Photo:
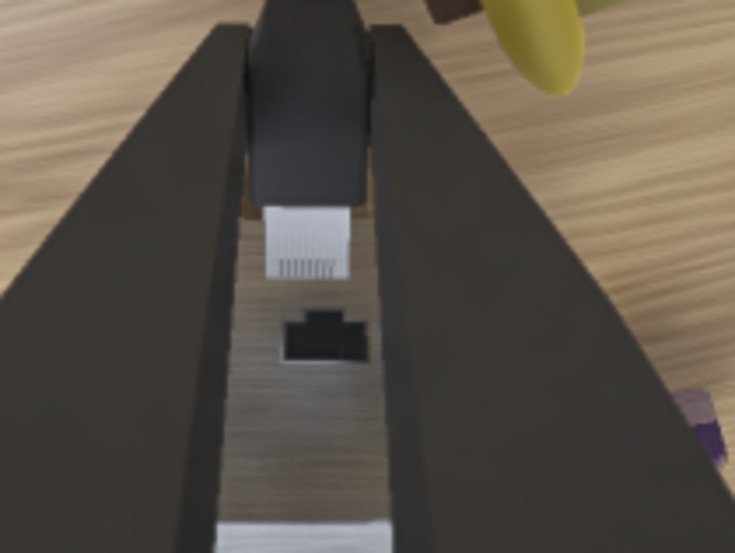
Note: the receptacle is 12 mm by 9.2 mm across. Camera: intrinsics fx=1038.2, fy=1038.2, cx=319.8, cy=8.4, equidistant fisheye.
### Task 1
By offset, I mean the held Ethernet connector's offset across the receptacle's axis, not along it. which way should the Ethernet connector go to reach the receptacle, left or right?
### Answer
right

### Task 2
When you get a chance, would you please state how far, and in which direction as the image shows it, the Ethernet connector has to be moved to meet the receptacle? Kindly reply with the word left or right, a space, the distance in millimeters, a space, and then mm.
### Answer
right 2.7 mm

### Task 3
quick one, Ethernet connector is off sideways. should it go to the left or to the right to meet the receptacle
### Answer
to the right

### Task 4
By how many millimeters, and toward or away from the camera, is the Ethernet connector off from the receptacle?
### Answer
8.6 mm away from the camera.

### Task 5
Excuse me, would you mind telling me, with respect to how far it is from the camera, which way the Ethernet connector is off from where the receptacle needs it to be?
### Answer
Too far from the camera

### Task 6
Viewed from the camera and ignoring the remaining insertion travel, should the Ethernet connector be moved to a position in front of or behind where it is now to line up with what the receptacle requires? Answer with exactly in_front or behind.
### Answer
in_front

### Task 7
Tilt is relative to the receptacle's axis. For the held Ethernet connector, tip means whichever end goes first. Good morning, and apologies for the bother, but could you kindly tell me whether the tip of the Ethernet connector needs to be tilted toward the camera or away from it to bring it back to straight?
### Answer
Away
